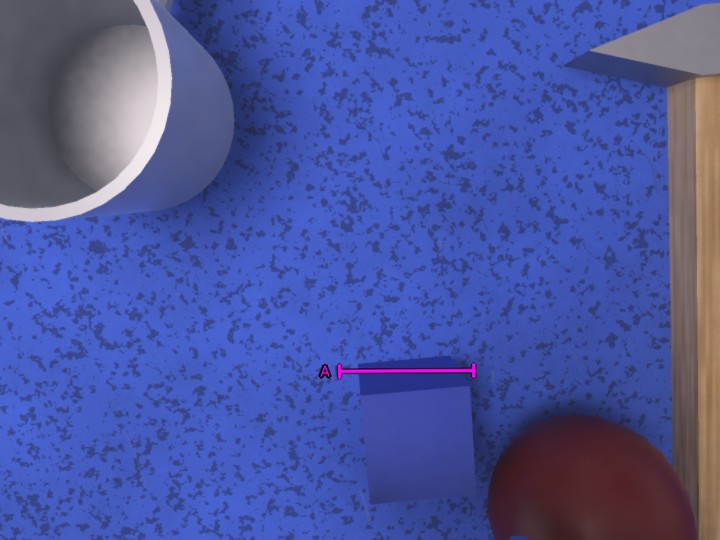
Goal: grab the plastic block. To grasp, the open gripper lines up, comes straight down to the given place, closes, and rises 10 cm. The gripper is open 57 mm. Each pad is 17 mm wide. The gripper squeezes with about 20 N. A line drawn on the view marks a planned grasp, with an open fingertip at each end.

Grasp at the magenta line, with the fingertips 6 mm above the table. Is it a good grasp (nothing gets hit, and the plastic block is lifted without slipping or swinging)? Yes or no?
Yes
